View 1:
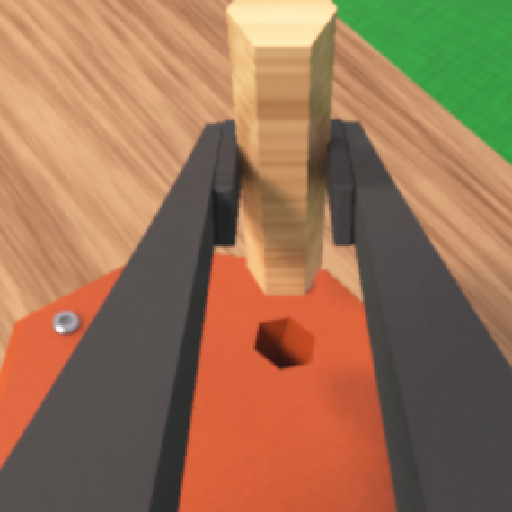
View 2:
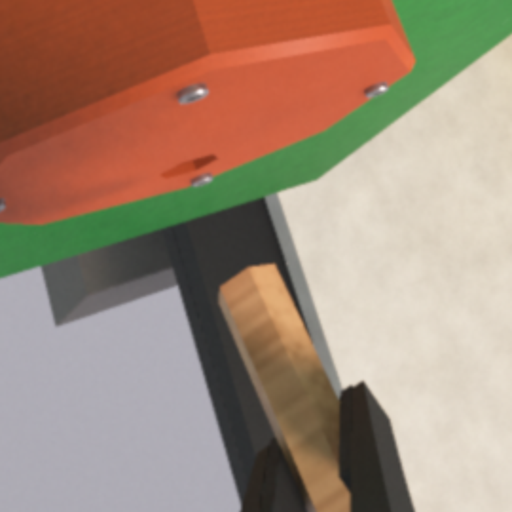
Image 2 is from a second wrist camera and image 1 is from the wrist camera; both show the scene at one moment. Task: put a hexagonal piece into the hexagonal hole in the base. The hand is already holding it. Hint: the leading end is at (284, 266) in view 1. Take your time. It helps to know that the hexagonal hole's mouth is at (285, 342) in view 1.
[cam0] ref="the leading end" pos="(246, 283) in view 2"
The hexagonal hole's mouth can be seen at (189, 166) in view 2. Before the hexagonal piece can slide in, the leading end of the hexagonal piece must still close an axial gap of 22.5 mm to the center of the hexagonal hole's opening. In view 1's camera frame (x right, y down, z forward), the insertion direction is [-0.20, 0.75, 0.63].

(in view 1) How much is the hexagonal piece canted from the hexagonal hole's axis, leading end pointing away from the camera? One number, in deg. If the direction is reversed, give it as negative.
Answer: 18
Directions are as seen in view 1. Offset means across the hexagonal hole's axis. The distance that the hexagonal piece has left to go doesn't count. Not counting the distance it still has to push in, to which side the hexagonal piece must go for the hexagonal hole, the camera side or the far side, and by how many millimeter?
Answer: To the far side, 4.3 mm.
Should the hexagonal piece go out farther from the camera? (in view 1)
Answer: Yes
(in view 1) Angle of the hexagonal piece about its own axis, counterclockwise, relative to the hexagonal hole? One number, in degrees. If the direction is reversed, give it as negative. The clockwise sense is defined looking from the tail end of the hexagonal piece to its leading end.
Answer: -19
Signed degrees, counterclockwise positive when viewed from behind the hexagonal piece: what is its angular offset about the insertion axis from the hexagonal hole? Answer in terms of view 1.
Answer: -19
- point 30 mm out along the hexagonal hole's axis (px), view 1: (324, 220)
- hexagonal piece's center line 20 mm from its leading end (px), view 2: (297, 395)
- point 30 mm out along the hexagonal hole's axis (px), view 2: (241, 337)
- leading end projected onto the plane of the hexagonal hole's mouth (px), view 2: (206, 155)
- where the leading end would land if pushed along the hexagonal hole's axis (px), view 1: (258, 355)
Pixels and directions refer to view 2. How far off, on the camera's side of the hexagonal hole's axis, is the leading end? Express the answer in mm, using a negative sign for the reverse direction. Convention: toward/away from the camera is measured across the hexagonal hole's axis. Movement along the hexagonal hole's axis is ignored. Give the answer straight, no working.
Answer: 4.6
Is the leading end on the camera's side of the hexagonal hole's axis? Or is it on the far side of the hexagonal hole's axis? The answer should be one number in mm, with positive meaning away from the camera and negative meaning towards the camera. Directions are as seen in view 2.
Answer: -4.6
